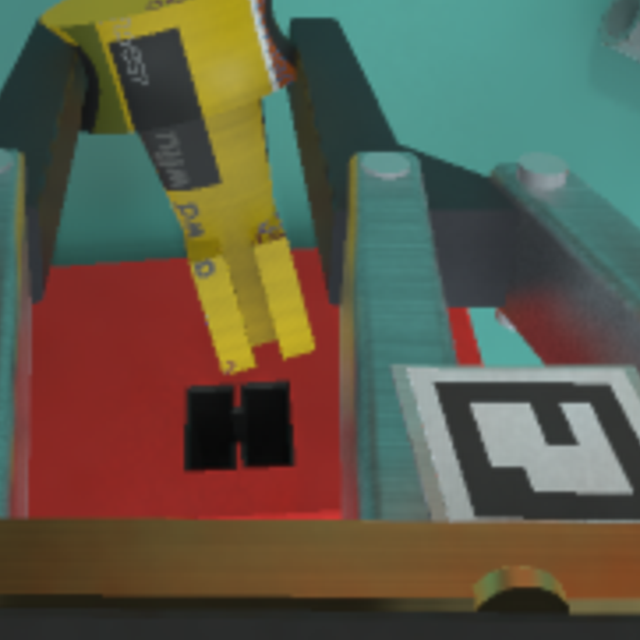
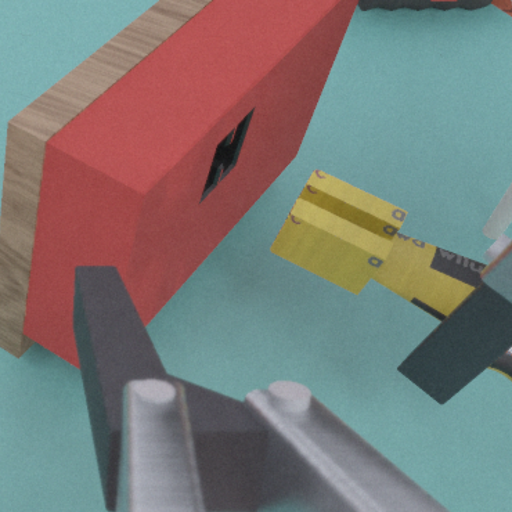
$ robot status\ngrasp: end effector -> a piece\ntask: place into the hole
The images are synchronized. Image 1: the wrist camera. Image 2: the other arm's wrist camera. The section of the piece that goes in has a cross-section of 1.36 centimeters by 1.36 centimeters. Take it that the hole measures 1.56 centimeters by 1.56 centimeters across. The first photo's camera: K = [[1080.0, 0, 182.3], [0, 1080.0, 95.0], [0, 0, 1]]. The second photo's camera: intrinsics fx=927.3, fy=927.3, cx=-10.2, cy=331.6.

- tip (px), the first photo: (262, 334)
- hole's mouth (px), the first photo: (238, 424)
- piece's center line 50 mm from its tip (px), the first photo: (177, 36)
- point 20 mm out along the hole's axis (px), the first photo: (226, 333)
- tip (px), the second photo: (291, 210)
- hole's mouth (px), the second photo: (226, 156)
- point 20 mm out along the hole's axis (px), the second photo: (310, 197)
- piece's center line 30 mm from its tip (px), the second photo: (428, 276)
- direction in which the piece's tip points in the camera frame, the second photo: [-0.86, -0.47, 0.20]
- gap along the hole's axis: 18.5 mm
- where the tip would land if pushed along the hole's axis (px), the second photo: (214, 170)
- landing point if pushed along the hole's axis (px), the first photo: (271, 418)
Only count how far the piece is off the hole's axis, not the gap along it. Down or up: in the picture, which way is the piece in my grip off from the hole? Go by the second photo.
down
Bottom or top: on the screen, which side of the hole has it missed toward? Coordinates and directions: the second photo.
bottom
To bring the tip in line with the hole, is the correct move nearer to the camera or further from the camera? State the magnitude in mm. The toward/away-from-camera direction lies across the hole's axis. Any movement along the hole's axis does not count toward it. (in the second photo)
further, 3.5 mm
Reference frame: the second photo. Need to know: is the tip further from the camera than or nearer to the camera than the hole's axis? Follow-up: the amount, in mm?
nearer, 3.5 mm
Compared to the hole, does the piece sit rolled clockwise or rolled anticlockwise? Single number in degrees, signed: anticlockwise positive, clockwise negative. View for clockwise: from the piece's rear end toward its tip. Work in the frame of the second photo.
9
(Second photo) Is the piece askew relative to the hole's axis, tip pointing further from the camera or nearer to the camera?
nearer
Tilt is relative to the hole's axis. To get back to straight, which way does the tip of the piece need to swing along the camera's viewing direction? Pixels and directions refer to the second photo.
Away from the camera
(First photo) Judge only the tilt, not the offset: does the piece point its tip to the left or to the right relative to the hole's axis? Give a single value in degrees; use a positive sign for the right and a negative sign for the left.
8
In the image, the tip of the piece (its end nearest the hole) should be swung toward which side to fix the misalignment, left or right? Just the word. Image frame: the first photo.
left
